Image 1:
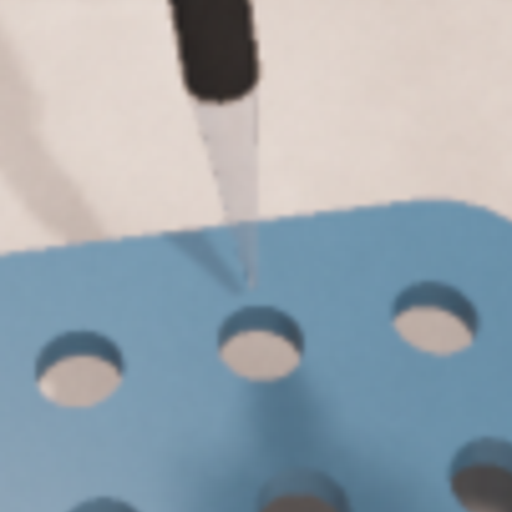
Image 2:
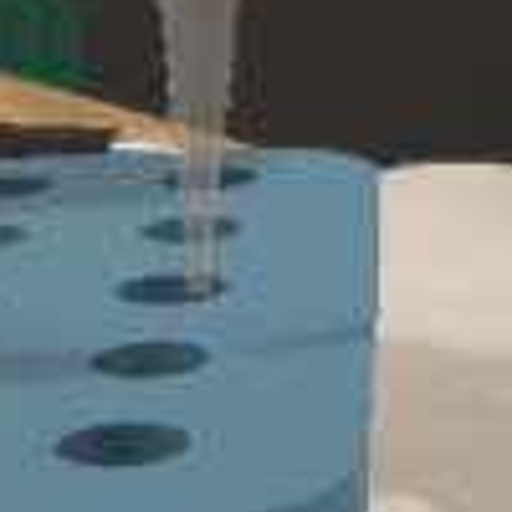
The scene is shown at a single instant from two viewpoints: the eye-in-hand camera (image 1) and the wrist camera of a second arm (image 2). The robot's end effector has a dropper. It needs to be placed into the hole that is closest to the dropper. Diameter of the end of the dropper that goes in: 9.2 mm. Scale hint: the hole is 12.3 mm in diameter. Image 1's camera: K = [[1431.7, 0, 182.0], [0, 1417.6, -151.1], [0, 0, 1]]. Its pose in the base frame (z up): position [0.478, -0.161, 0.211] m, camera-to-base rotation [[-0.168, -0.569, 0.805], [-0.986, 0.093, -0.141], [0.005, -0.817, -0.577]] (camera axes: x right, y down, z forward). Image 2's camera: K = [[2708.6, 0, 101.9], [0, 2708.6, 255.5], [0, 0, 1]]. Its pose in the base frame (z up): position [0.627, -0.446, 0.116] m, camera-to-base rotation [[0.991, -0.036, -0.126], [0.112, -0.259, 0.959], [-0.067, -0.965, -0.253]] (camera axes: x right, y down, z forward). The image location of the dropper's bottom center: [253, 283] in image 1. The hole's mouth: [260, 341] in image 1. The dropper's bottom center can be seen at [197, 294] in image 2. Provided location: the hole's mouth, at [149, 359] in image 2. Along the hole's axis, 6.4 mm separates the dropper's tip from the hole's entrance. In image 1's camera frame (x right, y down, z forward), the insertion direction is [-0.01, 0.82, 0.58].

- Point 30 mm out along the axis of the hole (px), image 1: [269, 198]
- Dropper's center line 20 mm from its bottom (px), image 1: [238, 184]
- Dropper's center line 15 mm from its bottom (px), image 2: [198, 140]
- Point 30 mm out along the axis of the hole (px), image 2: [129, 58]
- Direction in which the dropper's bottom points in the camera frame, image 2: [0.00, 0.99, 0.14]
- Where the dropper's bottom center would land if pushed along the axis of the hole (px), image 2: [201, 357]
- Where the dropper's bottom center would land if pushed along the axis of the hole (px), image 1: [251, 311]
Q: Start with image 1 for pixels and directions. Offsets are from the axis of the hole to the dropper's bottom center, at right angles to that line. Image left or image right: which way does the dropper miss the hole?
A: Image left
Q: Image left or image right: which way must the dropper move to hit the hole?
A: Image right
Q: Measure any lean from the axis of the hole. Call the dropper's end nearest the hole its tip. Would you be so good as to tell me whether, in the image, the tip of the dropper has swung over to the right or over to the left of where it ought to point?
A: It has swung 8° over to the right.
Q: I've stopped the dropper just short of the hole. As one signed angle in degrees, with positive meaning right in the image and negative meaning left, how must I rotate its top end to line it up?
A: 8°
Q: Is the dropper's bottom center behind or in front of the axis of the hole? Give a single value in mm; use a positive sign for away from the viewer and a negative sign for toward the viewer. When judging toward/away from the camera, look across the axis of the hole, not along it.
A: 4.9
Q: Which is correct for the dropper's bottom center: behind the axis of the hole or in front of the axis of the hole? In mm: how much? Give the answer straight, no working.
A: 4.9 mm behind
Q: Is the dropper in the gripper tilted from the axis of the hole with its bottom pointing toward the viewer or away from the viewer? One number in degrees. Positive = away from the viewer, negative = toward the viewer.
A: -1
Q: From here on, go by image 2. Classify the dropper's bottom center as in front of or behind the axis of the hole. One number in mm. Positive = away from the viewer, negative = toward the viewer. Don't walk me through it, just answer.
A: -0.3
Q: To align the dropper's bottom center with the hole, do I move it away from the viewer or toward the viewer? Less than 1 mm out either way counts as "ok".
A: ok
